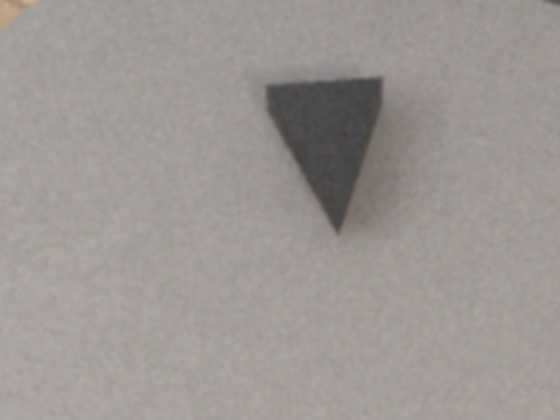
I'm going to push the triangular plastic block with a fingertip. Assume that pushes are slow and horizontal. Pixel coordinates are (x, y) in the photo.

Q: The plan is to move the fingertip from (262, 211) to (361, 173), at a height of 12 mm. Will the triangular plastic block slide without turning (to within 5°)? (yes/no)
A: no
